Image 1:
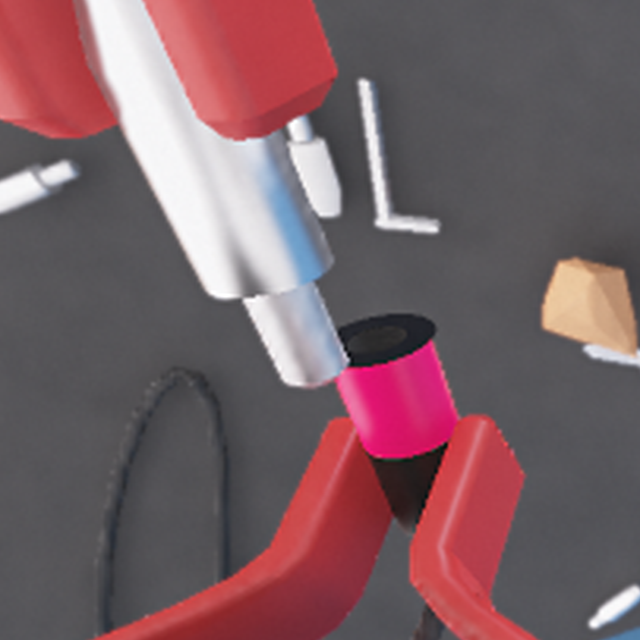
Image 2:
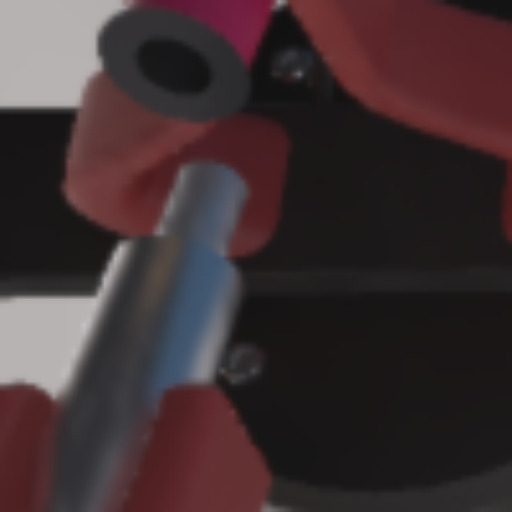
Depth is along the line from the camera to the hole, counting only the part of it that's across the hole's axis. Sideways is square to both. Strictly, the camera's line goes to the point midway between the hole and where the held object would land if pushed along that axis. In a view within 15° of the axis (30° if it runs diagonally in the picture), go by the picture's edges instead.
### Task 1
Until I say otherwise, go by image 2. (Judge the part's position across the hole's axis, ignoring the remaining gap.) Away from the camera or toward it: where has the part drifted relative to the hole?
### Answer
Away from it
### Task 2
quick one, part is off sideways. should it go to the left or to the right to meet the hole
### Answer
to the left
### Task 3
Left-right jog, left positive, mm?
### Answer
6.1 mm
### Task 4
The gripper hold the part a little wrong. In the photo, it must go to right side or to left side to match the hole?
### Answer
Left side
